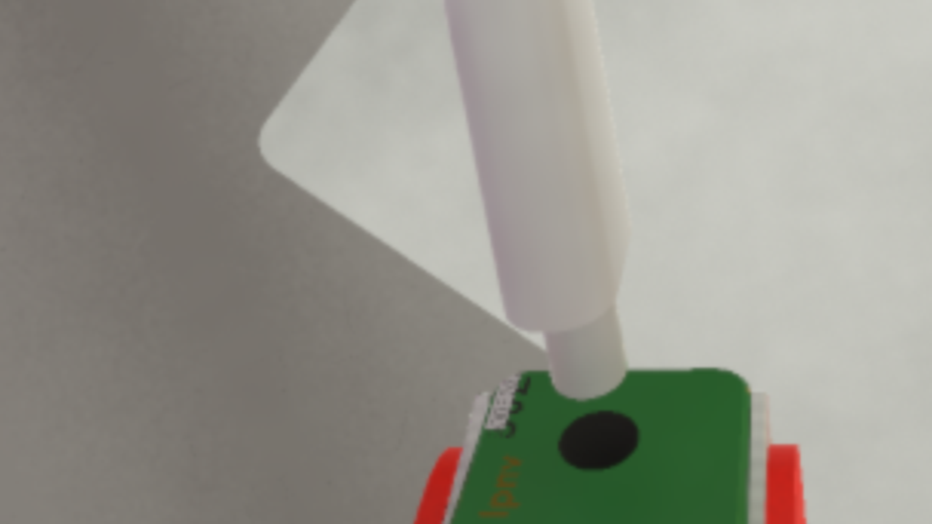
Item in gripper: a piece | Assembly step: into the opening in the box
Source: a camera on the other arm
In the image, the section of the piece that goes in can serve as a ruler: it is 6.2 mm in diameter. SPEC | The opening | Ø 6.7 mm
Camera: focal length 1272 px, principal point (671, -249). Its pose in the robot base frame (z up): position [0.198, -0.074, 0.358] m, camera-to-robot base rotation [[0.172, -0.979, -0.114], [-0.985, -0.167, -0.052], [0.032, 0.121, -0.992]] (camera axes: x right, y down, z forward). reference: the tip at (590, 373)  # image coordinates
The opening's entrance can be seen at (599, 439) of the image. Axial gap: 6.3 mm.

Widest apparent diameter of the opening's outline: 82 px
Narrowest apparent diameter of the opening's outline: 58 px
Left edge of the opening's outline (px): (558, 447)
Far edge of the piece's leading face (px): (587, 349)
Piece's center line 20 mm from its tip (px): (548, 146)
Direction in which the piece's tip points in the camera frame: [0.15, 0.97, 0.19]
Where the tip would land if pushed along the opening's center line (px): (598, 441)
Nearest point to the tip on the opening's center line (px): (591, 371)

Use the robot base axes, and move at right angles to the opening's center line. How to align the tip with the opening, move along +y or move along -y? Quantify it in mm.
0 mm

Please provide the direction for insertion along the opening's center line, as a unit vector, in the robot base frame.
[-0.96, -0.26, -0.08]

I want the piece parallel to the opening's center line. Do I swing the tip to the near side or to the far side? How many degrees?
Far side, 1°

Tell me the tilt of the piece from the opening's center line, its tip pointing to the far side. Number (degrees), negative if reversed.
-1

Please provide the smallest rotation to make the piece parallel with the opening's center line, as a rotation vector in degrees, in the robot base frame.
[0, -1, -3]

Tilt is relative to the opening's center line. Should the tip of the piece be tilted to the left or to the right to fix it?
The tip should be tilted to the left.
